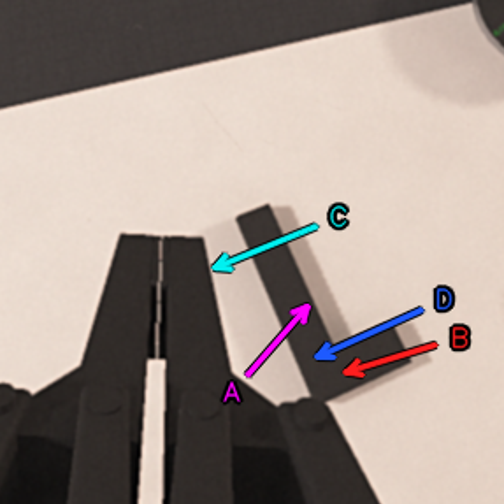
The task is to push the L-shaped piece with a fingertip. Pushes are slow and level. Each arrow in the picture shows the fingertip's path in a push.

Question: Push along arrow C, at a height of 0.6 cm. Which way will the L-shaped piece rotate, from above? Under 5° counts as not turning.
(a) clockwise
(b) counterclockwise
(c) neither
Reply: b
